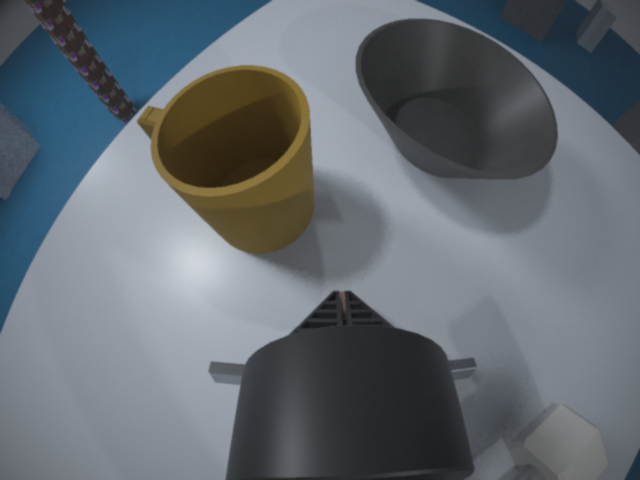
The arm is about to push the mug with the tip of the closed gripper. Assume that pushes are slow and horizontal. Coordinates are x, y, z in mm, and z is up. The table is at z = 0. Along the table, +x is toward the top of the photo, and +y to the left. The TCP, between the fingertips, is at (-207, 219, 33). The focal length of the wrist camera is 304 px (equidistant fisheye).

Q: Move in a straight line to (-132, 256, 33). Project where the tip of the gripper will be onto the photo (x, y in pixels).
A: (277, 167)

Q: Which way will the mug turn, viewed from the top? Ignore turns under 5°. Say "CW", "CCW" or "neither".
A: CCW
